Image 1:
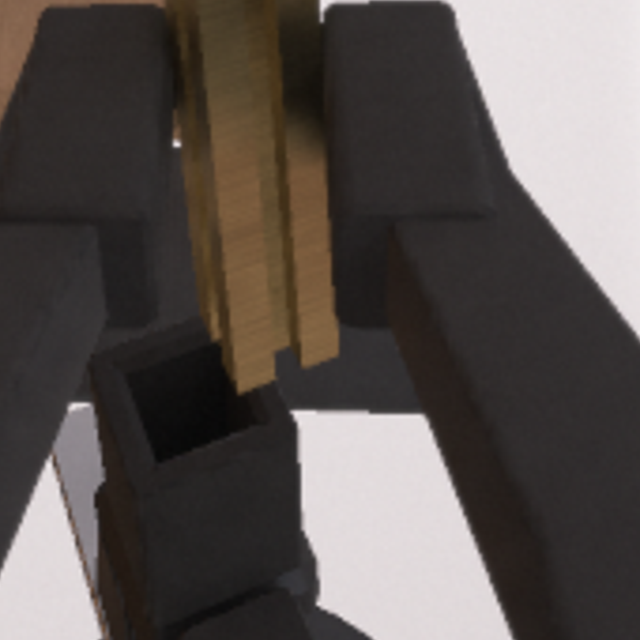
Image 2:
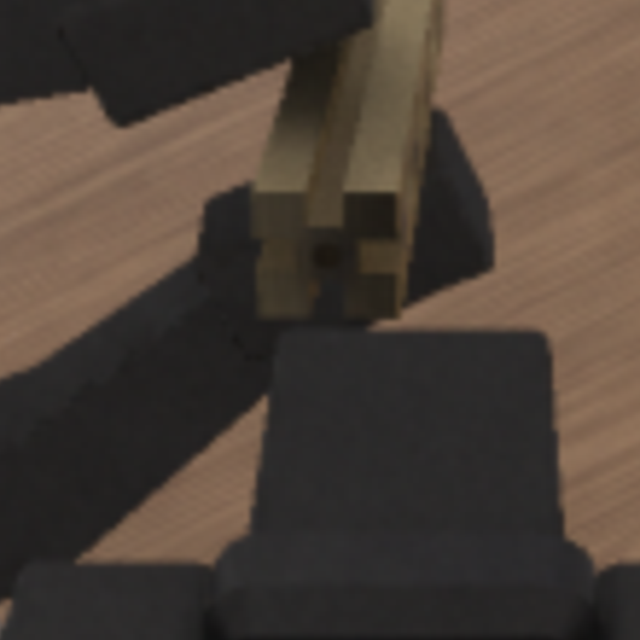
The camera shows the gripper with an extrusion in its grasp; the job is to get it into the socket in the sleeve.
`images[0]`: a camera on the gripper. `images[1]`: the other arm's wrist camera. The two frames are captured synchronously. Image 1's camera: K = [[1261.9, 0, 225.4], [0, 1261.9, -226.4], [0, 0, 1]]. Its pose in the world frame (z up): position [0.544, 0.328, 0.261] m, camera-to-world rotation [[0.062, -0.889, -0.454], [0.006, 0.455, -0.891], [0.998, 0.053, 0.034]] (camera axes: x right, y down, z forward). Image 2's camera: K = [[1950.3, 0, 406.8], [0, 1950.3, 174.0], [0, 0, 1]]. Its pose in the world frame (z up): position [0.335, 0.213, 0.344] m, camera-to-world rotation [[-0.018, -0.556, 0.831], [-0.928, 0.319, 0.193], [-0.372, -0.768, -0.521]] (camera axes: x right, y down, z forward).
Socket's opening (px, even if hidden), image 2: [415, 438]
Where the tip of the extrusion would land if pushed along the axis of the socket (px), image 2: [314, 355]
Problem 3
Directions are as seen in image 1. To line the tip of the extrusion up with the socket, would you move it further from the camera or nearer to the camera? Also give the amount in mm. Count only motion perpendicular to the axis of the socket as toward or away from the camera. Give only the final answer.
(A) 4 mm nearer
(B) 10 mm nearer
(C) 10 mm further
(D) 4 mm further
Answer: D
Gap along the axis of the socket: 13 mm
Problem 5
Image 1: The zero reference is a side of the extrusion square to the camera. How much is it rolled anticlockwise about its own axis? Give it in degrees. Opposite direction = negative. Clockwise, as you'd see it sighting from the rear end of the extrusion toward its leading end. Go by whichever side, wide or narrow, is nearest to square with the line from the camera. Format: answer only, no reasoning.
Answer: 19
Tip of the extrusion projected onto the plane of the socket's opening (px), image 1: [272, 421]
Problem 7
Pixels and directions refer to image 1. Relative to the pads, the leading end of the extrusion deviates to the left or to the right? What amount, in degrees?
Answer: Right, 2°
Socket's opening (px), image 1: [189, 392]
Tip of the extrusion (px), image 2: [326, 255]
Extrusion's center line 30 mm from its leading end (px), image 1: [245, 73]
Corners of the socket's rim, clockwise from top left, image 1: [123, 368], [219, 332], [258, 417], [156, 457]
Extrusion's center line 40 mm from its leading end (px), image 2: [378, 29]
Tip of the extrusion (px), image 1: [267, 333]
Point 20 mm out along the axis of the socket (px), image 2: [421, 280]
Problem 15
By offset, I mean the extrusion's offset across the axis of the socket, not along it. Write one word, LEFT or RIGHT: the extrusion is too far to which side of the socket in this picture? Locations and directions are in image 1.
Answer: RIGHT
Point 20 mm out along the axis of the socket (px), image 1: [175, 249]
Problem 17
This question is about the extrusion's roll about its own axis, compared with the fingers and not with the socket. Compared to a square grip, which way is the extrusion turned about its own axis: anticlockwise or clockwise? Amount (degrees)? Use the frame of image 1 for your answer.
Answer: Anticlockwise, 23°
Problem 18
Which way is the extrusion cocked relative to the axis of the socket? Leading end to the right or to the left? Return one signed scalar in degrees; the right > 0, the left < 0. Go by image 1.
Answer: 1
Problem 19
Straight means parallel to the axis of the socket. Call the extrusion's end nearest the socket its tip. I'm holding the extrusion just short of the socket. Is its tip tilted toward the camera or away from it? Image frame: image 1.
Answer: Toward the camera.
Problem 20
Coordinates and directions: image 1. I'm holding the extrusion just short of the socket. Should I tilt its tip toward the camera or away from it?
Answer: Away from the camera.
